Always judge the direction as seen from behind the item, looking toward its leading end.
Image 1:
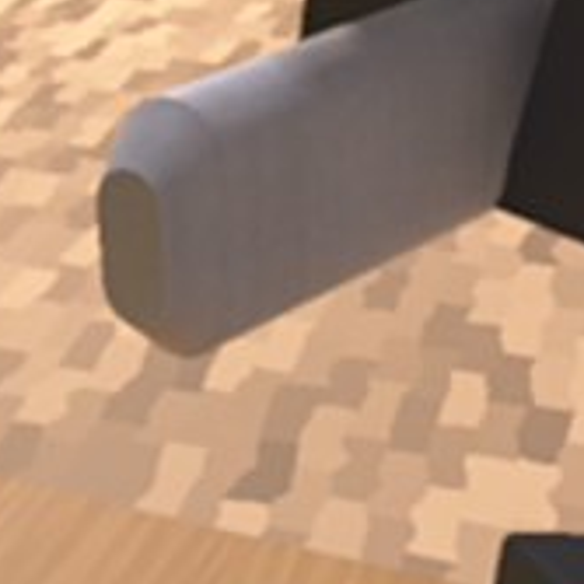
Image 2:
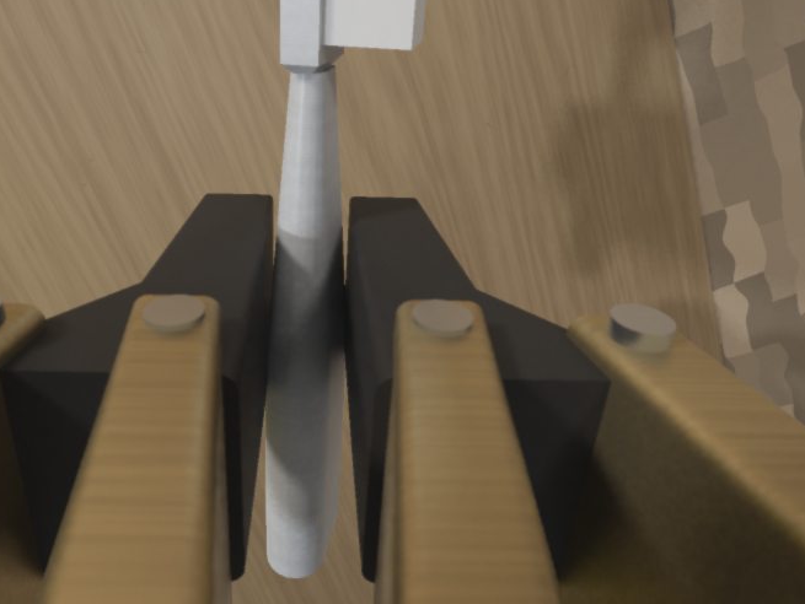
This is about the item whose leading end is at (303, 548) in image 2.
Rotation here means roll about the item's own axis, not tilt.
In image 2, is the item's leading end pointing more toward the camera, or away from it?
Away
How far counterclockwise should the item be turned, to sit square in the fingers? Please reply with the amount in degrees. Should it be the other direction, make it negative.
16
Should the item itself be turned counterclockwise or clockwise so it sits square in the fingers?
Counterclockwise
